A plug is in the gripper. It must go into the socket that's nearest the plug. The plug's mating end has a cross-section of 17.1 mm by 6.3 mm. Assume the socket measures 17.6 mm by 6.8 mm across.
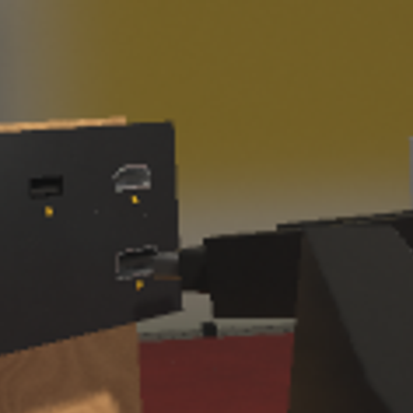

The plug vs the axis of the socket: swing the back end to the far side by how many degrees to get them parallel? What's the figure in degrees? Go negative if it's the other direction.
0

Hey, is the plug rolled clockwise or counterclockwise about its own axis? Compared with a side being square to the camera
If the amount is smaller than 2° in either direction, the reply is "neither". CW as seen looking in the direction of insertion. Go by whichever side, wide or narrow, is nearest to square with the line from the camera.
Counterclockwise

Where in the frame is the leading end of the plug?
(170, 263)

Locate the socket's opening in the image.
(137, 262)

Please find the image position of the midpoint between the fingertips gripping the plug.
(254, 268)

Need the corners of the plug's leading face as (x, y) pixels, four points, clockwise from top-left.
(150, 255), (189, 248), (190, 271), (151, 279)

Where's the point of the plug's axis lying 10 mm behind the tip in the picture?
(200, 265)

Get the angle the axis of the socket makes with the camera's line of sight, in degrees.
51

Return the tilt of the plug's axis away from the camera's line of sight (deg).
52

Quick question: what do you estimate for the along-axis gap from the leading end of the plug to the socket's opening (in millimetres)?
11.9

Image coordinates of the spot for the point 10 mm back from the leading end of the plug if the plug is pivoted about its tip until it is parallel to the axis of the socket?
(200, 265)

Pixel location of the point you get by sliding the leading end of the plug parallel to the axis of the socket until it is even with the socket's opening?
(137, 262)
